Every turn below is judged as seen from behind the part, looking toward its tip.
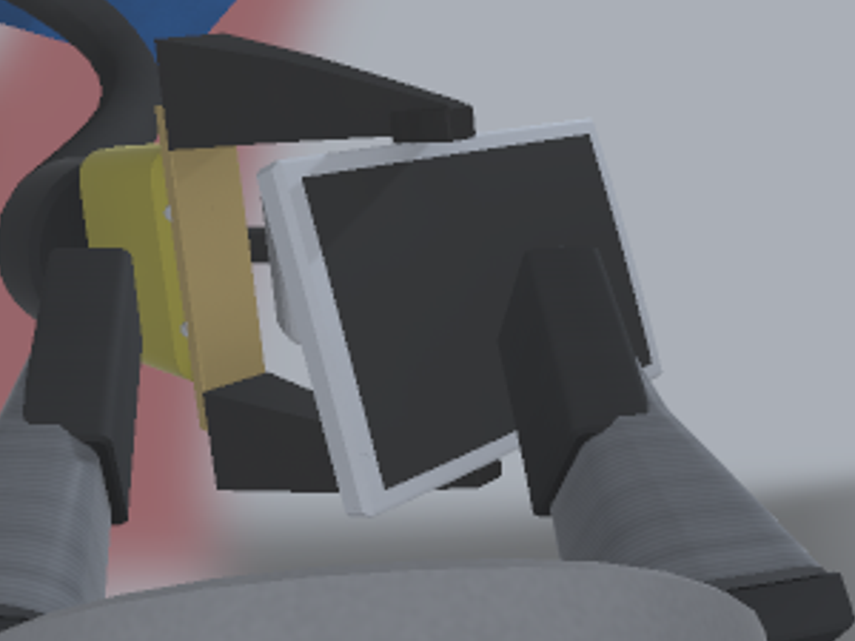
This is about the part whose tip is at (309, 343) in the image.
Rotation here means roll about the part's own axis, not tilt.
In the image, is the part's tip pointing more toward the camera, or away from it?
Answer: Toward
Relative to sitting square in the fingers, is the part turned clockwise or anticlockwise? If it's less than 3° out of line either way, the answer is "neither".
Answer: Clockwise
